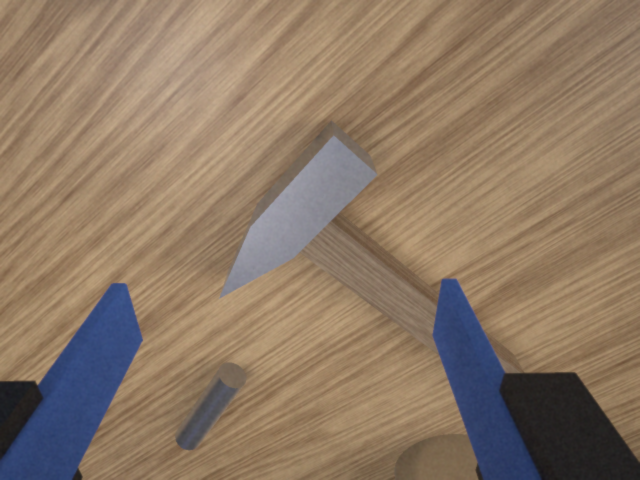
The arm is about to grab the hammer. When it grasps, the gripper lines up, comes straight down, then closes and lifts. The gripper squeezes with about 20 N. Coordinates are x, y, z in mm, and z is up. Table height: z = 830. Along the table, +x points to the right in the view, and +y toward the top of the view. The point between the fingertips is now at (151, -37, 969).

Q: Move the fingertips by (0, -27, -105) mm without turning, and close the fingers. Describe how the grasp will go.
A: The fingers miss it, and close on air.
